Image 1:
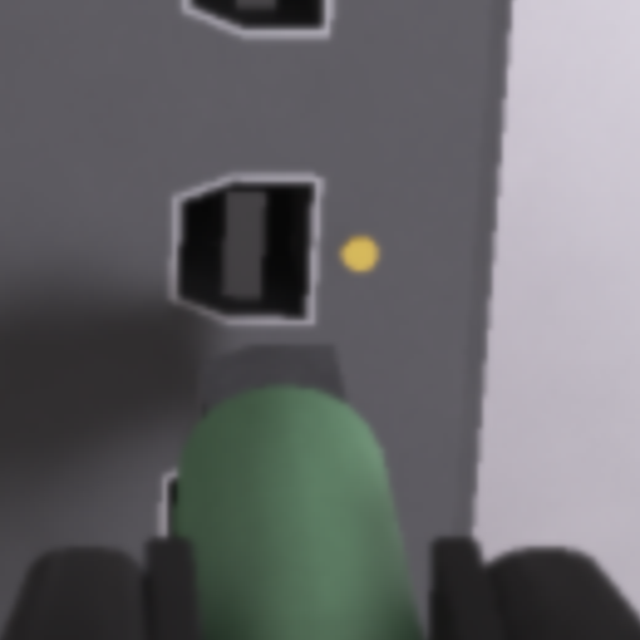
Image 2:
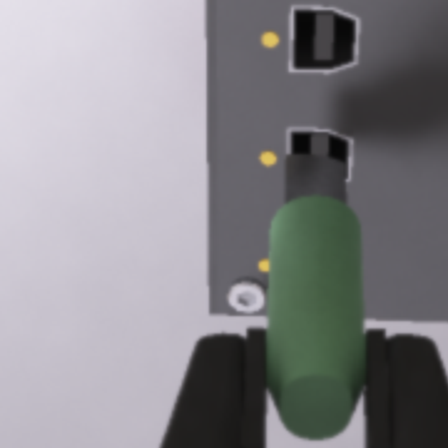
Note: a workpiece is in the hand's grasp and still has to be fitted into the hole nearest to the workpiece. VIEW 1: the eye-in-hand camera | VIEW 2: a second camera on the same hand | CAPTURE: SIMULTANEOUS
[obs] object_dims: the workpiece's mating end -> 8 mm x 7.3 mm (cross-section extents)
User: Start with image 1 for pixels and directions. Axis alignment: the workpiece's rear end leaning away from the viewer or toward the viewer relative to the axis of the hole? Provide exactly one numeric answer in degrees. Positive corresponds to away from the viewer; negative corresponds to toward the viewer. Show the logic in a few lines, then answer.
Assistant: If it were straight, the workpiece would be seen about 23° from end-on
It's seen about 23° from end-on
Its rear end leans 23 - 23 = 0°
Answer: 0

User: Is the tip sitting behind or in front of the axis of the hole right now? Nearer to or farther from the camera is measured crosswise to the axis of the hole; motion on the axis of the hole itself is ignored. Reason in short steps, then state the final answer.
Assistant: Image 1: tip at [265, 410], hole at [244, 249]
Image 2: tip at [315, 181], hole at [319, 158]
Let g be the gap along the axis, d the offset away from image 1's camera, and s the offset to the right in image 1
s ≈ -0.6 mm
In image 1 it looks 8.8 mm out along the axis: 0.34 g + 0.94 d = 8.8
In image 2 it looks 2.8 mm out along the axis: 0.55 g - 0.82 d + 0.17 s = 2.8
Solving: g = 12.5 mm, d = 4.8 mm
Answer: behind

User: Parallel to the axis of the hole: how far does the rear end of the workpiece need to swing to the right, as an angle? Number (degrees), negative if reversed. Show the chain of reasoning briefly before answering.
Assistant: Tip at [265, 410]
20 mm back along its center line: [289, 566]
If it were straight, that would be at [295, 565]
The difference has a component of 5.6 px to the left
At about 20.34 px/mm, that's 5.6 / 20.34 = 0.3 mm
Its rear end leans asin(0.3 / 20) = 1° that way, so its tip points to the right
Answer: 1
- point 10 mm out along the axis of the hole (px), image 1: [257, 310]
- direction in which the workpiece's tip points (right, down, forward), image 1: [0.00, -0.34, 0.94]
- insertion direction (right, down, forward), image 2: [0.01, -0.65, 0.76]
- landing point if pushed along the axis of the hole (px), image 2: [316, 126]
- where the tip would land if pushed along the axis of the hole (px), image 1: [249, 328]

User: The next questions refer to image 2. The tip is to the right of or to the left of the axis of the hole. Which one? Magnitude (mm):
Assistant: left, 0.4 mm

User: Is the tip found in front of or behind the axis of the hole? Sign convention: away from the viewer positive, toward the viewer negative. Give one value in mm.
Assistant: -4.9

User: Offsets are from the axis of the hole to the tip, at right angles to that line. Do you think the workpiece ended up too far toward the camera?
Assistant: Yes
